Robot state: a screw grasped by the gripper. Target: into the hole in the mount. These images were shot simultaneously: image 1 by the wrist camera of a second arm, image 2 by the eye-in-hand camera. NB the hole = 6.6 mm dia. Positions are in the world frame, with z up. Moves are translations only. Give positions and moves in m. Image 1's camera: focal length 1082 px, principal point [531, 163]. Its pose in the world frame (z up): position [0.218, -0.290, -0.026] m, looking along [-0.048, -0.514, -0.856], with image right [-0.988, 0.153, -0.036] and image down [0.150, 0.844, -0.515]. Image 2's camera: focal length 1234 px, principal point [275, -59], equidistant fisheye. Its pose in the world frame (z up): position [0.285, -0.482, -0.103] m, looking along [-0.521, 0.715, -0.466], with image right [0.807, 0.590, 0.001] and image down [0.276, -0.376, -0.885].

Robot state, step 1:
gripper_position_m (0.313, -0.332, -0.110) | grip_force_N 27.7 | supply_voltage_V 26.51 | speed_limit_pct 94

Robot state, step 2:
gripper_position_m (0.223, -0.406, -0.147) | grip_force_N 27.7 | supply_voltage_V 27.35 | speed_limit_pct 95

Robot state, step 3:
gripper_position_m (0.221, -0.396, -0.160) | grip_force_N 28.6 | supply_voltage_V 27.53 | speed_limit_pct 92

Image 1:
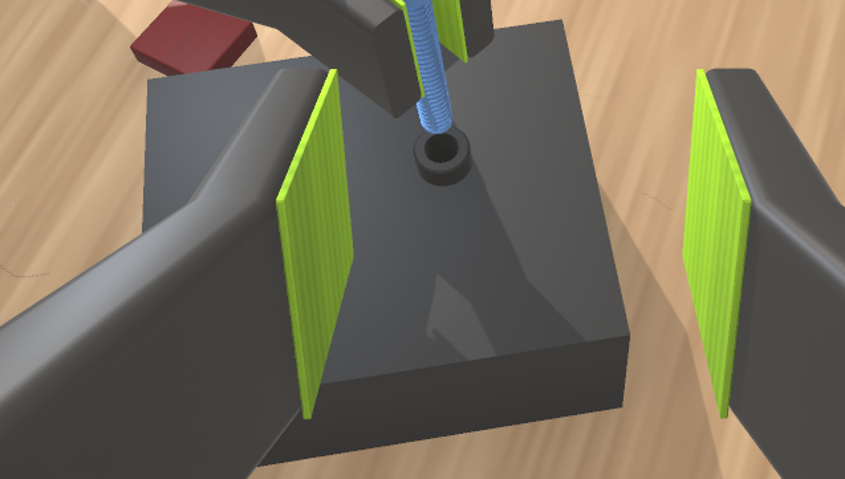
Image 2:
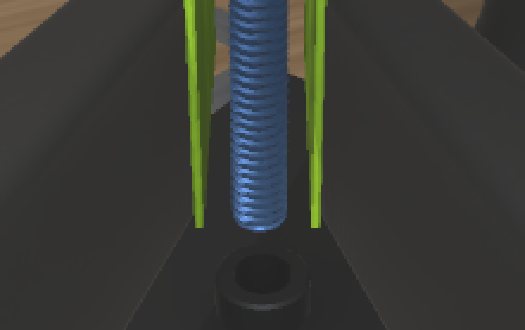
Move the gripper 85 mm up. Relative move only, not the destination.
(0.000, 0.000, 0.085)
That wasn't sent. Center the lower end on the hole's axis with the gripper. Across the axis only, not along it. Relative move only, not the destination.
(0.000, 0.000, 0.000)
